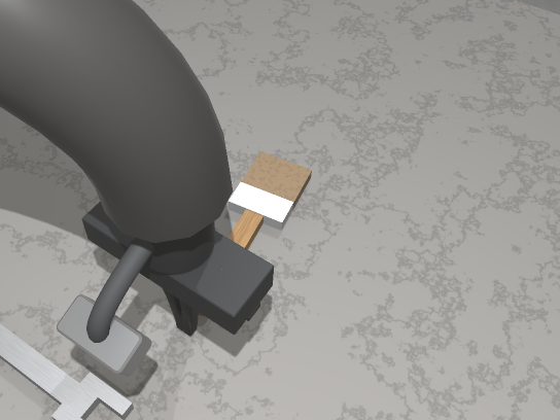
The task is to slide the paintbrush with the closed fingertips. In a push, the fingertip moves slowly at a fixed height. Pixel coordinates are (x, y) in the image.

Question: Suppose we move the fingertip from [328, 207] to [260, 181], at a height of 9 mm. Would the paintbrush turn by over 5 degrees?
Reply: Yes.
